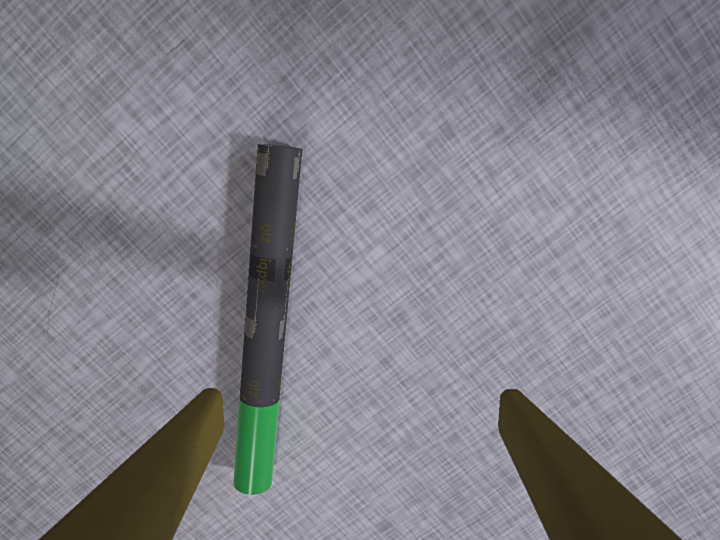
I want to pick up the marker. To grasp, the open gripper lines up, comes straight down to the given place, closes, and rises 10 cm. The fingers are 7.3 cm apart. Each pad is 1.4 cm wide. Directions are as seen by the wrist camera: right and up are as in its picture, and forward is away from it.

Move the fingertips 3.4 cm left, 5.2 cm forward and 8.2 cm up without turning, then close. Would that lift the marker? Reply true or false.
true

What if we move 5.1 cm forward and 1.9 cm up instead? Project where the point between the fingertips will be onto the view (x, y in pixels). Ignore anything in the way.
[361, 321]

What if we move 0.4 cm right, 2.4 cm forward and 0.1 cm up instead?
[374, 386]

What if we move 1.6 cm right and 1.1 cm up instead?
[422, 368]

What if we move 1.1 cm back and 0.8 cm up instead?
[361, 389]
